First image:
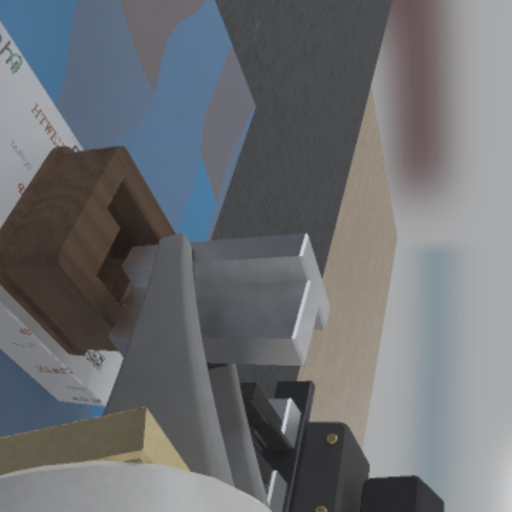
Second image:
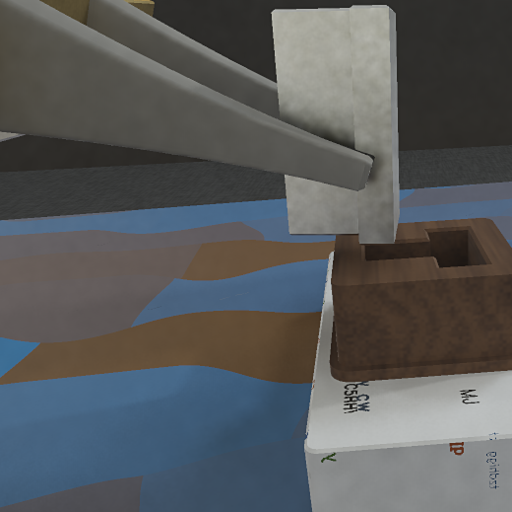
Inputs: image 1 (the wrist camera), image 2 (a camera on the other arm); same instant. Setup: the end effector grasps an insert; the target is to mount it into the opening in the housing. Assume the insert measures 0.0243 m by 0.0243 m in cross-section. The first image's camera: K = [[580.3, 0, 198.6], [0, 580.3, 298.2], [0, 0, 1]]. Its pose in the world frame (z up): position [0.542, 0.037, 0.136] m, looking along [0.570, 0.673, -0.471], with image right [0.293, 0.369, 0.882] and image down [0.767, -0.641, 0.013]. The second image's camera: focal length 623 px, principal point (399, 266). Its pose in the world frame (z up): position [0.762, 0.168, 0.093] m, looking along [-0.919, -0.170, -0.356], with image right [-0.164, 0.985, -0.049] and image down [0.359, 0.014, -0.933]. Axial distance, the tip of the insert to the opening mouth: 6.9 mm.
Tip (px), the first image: (133, 312)
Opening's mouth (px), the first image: (129, 251)
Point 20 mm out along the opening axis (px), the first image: (192, 249)
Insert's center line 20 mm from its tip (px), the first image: (200, 311)
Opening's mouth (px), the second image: (421, 247)
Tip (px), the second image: (345, 230)
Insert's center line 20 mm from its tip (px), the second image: (340, 143)
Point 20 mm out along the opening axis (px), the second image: (417, 166)
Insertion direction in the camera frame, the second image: [0.05, 0.93, 0.36]
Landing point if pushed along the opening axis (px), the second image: (347, 257)
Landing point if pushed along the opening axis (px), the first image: (112, 311)
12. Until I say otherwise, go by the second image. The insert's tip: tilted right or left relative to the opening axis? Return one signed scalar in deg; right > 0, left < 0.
-1.8
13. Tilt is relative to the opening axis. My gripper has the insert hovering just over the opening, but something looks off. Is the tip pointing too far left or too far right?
Too far left.
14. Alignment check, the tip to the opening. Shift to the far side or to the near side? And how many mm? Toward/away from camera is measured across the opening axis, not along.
4 mm to the far side
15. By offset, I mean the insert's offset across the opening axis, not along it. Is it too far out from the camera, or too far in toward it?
Too far in toward the camera, 4 mm.
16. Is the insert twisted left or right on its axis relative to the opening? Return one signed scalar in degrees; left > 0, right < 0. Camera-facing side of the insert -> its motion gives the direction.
+6.1
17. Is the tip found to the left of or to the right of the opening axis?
Left
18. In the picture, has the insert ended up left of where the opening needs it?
Yes
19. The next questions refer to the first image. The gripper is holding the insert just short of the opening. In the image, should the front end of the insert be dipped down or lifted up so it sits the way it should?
up
